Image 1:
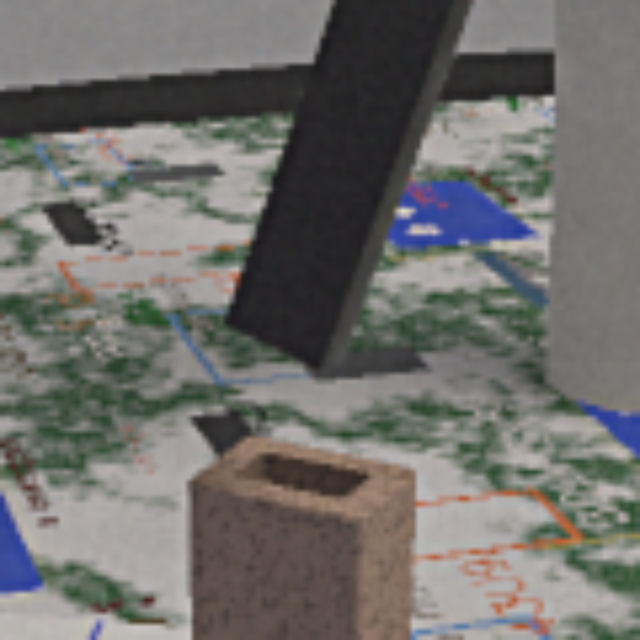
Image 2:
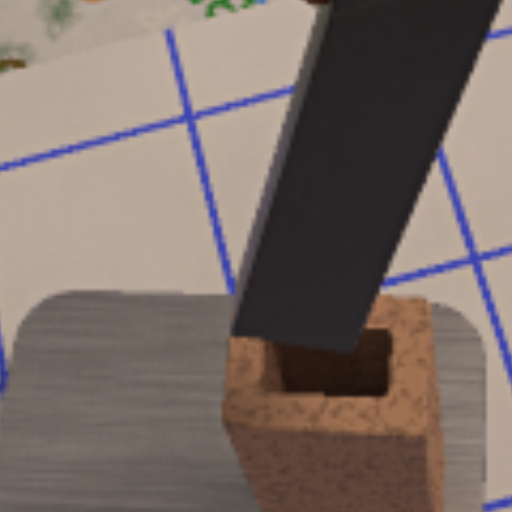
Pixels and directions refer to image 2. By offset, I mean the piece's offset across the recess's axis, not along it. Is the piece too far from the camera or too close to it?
Too close to the camera, by 1.0 mm.

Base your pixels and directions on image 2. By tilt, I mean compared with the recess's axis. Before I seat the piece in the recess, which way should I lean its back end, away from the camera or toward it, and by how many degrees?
Toward the camera, by 5.8 degrees.

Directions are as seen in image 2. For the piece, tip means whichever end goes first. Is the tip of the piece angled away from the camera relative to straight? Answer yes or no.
no

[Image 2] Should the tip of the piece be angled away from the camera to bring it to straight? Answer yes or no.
yes

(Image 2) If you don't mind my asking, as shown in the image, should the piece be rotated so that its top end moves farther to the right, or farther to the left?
Its top end should move 18.6° farther to the left.

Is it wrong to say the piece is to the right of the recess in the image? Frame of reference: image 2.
Yes

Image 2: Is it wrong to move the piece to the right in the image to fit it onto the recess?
No
